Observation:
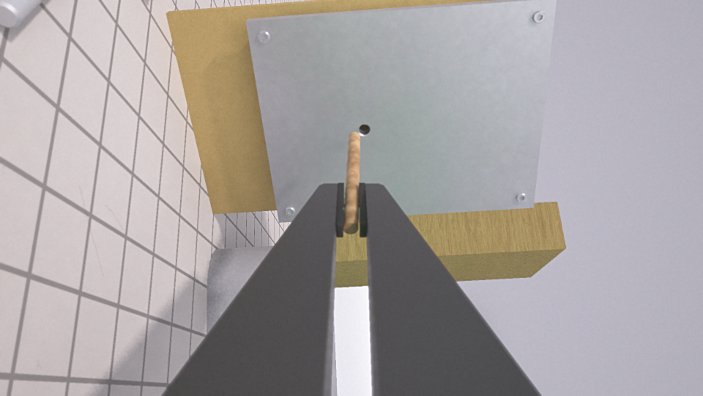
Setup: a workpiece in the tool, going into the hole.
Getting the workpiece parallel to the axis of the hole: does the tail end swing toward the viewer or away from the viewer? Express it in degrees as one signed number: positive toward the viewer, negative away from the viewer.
0.6

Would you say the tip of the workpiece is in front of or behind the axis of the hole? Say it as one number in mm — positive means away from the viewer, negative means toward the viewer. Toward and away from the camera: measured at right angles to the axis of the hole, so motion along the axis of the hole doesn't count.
-4

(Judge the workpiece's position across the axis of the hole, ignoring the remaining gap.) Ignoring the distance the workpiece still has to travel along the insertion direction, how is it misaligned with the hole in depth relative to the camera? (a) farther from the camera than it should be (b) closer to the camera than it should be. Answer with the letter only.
b

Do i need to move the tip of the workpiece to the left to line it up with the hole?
no
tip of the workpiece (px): (354, 137)
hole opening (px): (364, 130)
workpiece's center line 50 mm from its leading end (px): (351, 213)
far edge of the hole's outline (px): (364, 135)
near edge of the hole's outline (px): (364, 124)
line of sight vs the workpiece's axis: 23.9°
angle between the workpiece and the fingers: 1.5°
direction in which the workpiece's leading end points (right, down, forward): [0.02, -0.50, 0.86]

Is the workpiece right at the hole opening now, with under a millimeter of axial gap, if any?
no
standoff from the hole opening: 16 mm
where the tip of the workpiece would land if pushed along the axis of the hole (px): (354, 120)
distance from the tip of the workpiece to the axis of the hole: 6 mm
